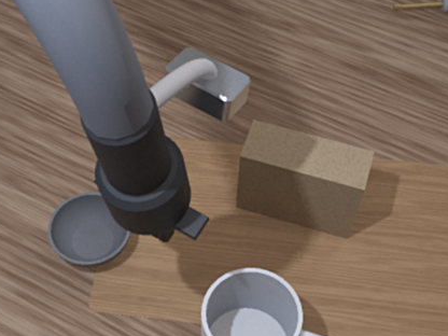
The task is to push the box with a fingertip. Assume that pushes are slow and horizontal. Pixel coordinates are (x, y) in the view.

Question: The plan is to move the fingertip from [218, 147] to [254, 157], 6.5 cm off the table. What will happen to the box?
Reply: It slides along with almost no turn.
